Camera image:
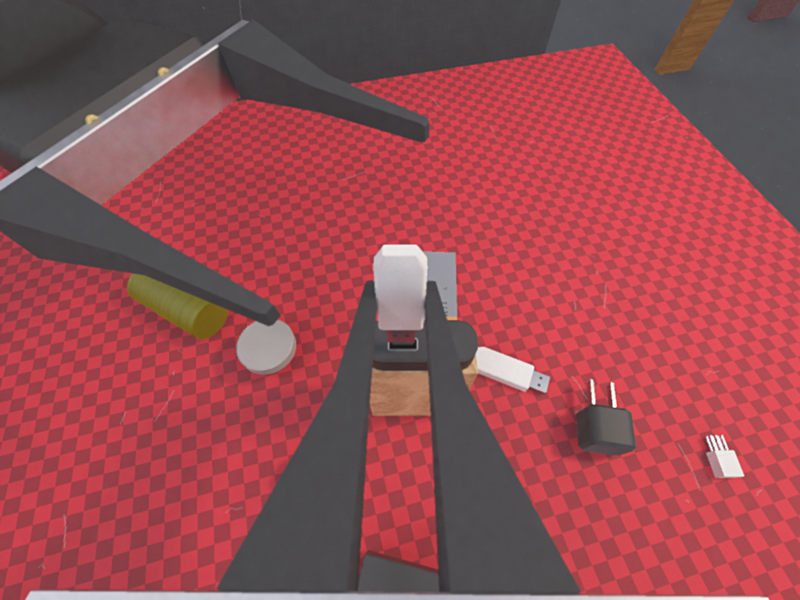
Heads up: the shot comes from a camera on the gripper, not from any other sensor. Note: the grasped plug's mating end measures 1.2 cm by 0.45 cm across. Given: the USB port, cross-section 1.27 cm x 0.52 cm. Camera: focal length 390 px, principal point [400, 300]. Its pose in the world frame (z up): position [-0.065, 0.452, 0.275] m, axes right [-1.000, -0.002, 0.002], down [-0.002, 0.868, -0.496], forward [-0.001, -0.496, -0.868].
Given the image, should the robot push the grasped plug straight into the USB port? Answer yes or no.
No. Tilt the grasped plug's upper end 8° toward the viewer, pivoting on its tip. Move the grasped plug 0.9 mm to the right and 0.8 mm away from the viewer. Then slide it straight in.
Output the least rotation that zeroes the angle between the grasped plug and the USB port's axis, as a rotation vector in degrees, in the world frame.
[-8, 0, 0]
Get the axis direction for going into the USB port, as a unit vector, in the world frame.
[0.00, 0.00, -1.00]
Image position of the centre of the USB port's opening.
[402, 344]
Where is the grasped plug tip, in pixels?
[401, 338]
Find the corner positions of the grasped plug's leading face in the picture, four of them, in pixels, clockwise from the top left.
[387, 333], [414, 333], [414, 342], [387, 342]
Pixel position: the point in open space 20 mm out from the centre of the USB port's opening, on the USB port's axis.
[403, 324]
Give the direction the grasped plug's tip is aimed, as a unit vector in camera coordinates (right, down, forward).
[0.01, 0.61, 0.80]
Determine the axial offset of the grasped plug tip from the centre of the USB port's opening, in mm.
8.4 mm
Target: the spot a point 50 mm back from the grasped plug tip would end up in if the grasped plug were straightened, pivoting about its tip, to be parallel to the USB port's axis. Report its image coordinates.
[401, 274]
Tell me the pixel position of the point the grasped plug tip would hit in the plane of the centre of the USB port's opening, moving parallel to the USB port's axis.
[400, 345]
